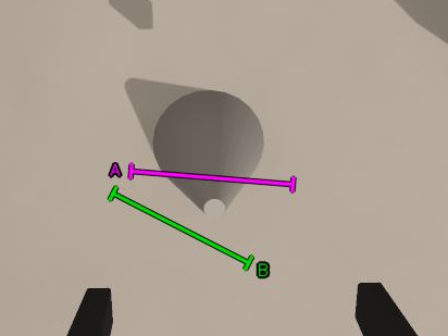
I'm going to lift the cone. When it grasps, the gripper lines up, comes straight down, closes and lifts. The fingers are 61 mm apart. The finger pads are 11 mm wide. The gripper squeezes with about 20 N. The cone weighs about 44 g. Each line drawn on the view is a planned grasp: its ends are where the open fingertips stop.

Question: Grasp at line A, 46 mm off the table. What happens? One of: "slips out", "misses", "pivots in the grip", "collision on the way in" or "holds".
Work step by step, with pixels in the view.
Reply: Open fingertips: [131, 171] and [292, 184]
Way in: clear.
The fingers overlap it by 18 mm from their tips.
Width at the pads: 18 mm
Once gripped, the pads press on it about 20° from head-on.
Weight: about 44 g
Center of mass: [209, 159], 4 mm horizontally from the middle of where it's gripped
The pads can hold that.
Answer: holds
